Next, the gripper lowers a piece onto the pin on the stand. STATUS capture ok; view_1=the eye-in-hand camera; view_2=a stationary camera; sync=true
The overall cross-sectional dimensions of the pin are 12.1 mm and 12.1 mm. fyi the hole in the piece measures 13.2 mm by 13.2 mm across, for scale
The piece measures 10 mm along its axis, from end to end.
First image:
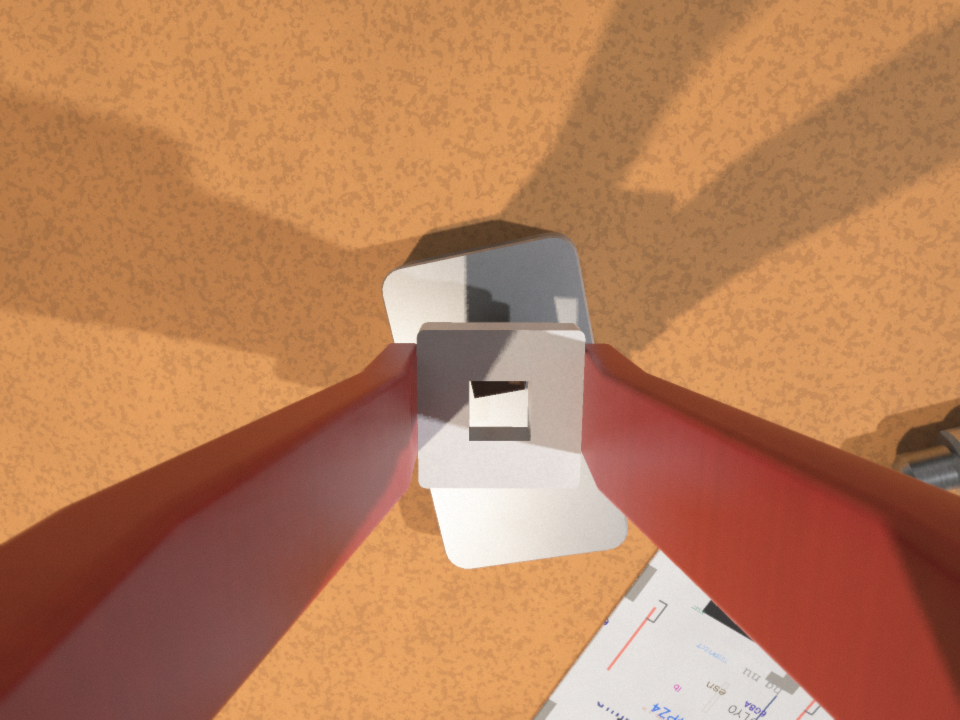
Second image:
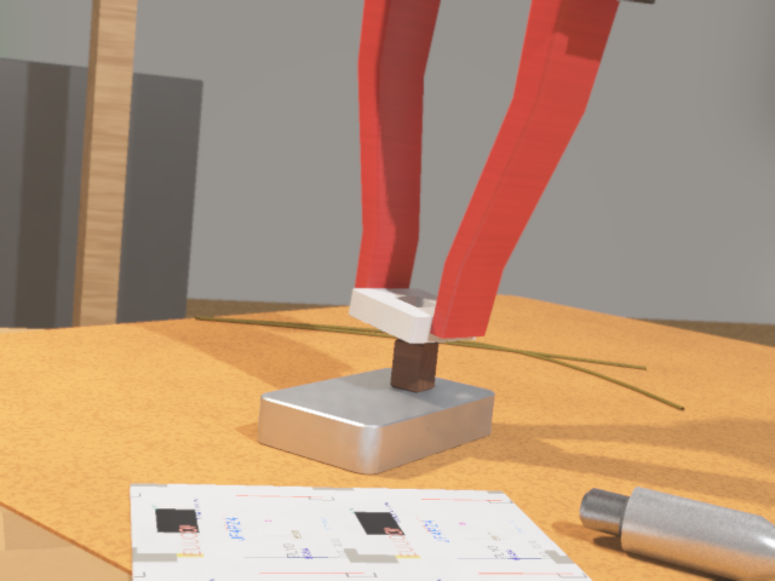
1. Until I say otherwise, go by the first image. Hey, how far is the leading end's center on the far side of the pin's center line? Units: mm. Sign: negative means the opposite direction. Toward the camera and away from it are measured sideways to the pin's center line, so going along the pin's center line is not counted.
+4.4

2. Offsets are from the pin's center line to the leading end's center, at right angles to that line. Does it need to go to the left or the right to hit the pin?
left

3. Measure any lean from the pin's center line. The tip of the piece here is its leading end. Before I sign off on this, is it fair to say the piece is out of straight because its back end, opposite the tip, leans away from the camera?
No

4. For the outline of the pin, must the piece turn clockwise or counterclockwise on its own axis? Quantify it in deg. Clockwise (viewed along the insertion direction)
counterclockwise, 12°

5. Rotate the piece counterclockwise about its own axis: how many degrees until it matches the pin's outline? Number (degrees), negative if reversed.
+12
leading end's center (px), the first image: (498, 398)
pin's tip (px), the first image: (493, 370)
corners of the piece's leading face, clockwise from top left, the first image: (420, 321), (578, 322), (573, 471), (422, 471)
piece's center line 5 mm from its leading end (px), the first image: (499, 405)
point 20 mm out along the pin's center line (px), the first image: (484, 394)
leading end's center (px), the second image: (411, 327)
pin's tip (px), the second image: (417, 339)
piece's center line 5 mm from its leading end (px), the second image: (414, 314)
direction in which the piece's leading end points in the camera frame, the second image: [-0.19, 0.96, 0.21]
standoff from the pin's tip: 5.4 mm
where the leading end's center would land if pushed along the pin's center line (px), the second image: (410, 341)
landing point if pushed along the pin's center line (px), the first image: (500, 392)

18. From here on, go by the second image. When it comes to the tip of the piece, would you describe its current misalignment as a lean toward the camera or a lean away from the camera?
Away

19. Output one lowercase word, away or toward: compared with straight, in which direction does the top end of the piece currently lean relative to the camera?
toward

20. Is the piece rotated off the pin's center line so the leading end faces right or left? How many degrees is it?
left, 5°

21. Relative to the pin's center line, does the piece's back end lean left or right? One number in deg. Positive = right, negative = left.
+5
